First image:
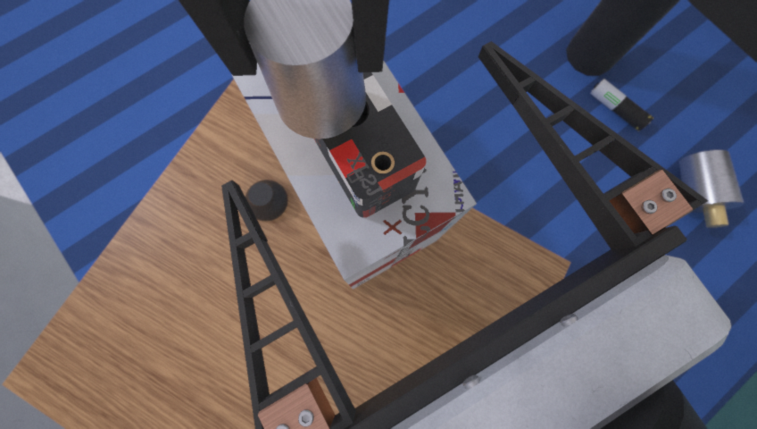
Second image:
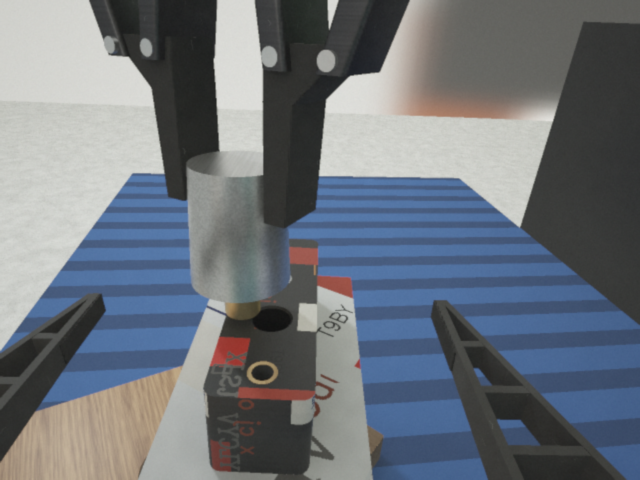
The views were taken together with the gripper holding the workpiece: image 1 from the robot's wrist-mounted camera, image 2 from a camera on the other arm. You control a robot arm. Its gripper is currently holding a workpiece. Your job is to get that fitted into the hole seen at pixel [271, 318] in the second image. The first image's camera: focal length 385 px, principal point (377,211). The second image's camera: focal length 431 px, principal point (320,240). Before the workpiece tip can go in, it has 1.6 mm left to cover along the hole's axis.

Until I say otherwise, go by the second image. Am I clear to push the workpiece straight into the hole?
Not yet. Tilt the workpiece's upper end 2.4° towards the camera, pivoting on its bottom. Shift the workpiece 10.1 mm right and 3.1 mm towards the camera. Then slide it straight in.
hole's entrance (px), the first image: (351,110)
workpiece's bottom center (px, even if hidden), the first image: (326,116)
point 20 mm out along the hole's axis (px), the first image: (348,83)
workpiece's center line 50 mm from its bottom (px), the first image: (301,28)
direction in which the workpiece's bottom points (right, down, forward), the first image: [0.01, 0.26, 0.97]
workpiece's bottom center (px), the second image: (243,310)
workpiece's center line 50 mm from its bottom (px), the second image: (237,174)
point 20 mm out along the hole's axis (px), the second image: (272,270)
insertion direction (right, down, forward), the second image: [-0.06, 0.88, 0.46]
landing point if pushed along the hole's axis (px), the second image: (243,313)
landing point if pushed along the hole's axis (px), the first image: (326,118)
